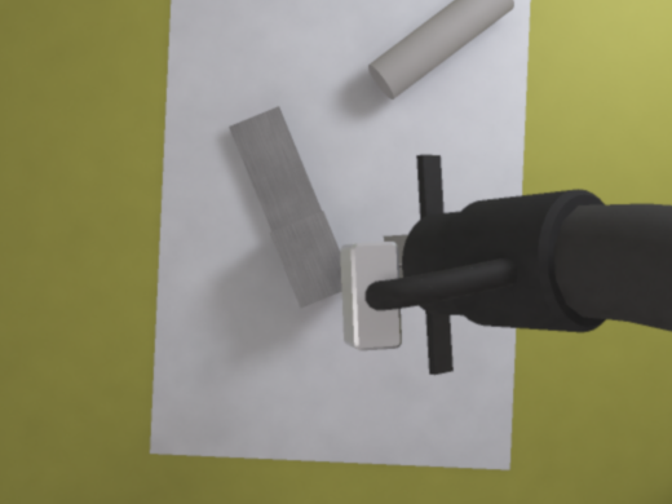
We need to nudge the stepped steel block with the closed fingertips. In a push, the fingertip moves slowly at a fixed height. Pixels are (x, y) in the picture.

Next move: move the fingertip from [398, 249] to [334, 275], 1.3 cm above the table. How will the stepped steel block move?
It slides, and turns clockwise by about 10° (seen from above).
